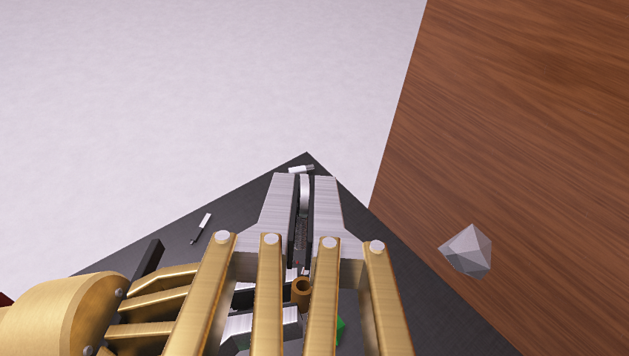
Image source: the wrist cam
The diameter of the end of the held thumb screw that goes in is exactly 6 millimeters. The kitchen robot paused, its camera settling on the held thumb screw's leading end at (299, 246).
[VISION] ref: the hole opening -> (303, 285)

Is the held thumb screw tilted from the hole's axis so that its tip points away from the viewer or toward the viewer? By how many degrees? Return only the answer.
Toward, 6°
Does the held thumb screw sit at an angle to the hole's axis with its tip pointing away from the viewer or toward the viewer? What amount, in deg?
Toward, 6°
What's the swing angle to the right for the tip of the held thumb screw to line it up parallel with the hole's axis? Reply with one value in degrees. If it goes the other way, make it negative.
0
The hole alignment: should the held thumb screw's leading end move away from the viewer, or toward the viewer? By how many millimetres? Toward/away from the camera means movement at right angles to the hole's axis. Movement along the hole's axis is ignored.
Away, 3.4 mm
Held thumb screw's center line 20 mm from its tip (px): (302, 208)
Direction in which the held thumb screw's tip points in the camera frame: [-0.08, 0.89, 0.45]
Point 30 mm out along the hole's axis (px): (306, 241)
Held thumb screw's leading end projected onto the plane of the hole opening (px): (296, 290)
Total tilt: 6°
